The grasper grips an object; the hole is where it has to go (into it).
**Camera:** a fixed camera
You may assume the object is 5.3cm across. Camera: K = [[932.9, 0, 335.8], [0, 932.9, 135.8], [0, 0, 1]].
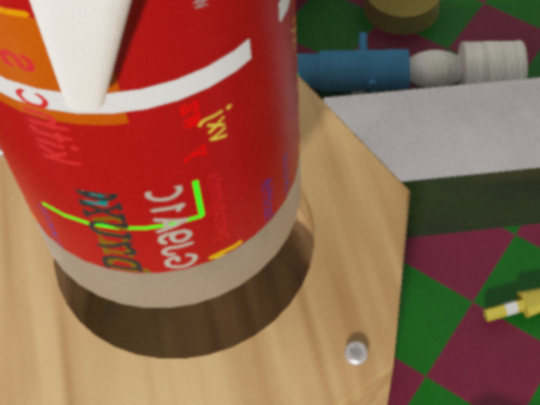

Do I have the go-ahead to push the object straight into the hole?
Yes. It's lined up and straight, so push it straight in.
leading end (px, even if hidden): (172, 194)
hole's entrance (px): (185, 236)
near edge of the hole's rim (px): (213, 353)
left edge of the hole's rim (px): (54, 269)
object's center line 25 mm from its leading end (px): (155, 121)
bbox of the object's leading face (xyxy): [51, 101, 290, 301]
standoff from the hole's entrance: 18.1 mm
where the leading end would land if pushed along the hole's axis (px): (183, 238)
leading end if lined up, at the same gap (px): (175, 192)
